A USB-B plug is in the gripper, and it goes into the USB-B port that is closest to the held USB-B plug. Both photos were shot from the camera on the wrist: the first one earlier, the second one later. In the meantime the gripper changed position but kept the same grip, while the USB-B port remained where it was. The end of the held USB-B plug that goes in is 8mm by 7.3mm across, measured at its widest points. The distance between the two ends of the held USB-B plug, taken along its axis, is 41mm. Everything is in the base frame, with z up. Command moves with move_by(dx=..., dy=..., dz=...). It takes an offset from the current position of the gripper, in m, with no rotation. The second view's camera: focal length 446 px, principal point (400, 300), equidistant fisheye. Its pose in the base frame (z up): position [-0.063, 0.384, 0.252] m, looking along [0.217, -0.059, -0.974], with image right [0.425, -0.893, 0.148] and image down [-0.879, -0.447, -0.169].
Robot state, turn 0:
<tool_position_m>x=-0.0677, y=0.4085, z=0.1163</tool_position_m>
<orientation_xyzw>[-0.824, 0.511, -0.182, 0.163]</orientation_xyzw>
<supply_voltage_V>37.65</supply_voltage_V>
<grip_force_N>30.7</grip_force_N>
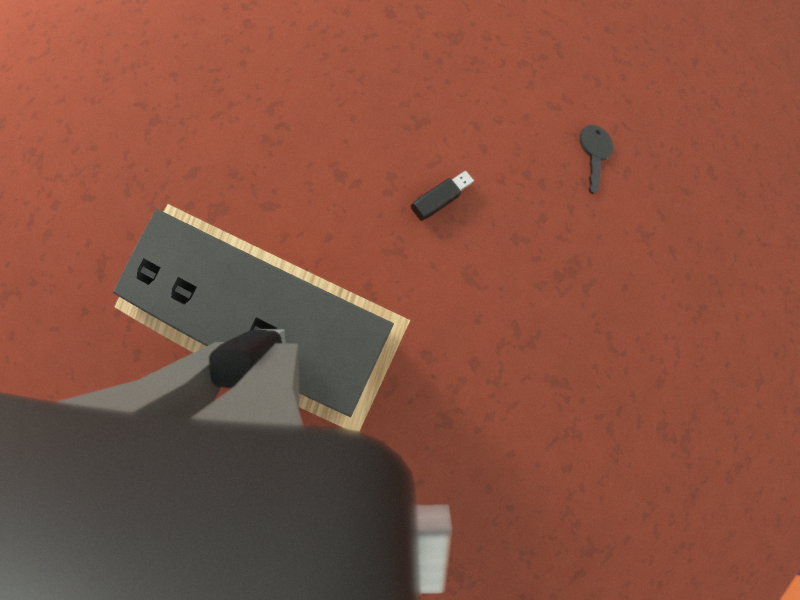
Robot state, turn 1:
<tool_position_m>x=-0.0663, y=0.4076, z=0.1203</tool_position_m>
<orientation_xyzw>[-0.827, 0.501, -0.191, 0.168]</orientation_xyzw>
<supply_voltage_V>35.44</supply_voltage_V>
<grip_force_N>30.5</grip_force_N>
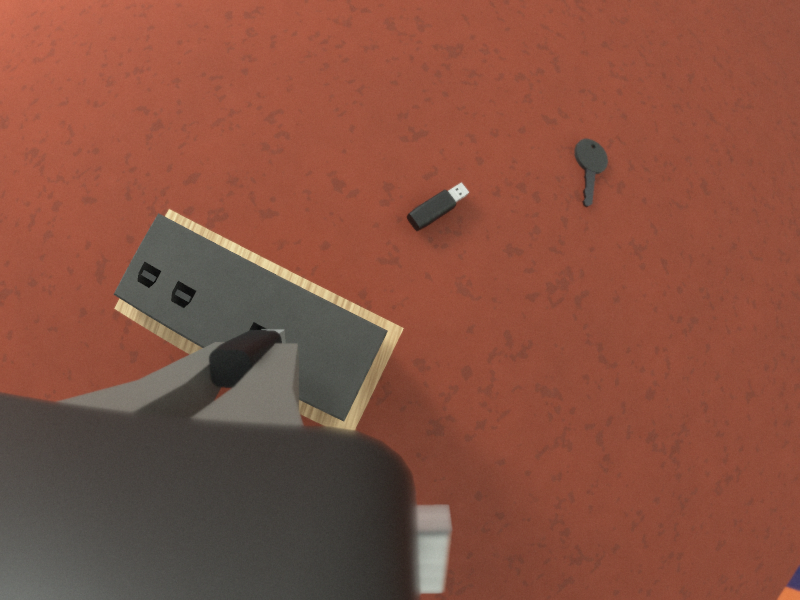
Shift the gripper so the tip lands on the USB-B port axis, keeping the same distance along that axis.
move_by(dx=-0.0014, dy=0.0067, dz=0.0000)
